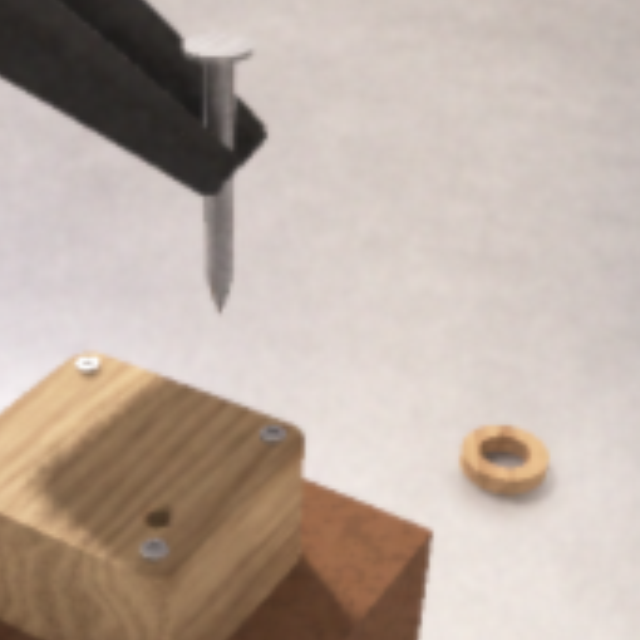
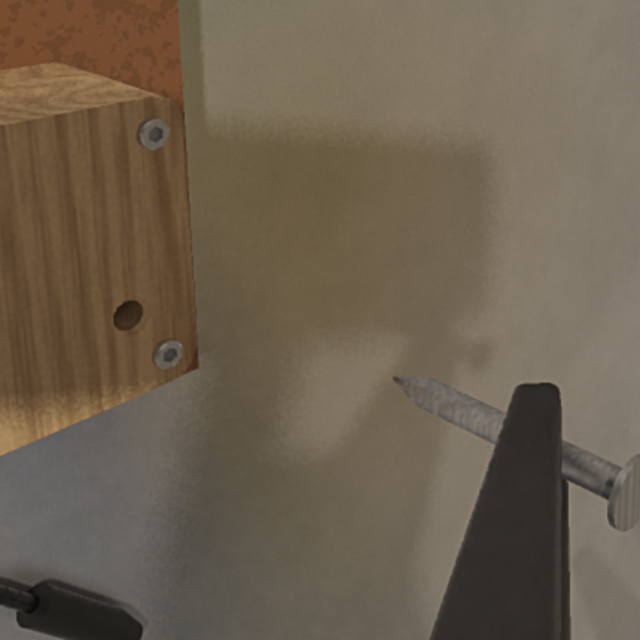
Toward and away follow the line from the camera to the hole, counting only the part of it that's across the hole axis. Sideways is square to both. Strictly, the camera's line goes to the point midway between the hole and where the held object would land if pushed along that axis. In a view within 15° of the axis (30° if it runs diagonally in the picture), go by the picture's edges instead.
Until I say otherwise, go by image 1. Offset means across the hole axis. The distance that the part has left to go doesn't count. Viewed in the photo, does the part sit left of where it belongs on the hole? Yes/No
No
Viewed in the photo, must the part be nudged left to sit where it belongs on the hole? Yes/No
Yes
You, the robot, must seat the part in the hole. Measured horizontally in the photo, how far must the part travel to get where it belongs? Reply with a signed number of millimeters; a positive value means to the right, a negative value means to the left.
-10.5 mm
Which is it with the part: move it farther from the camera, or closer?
Move it farther from the camera, 6.6 mm.
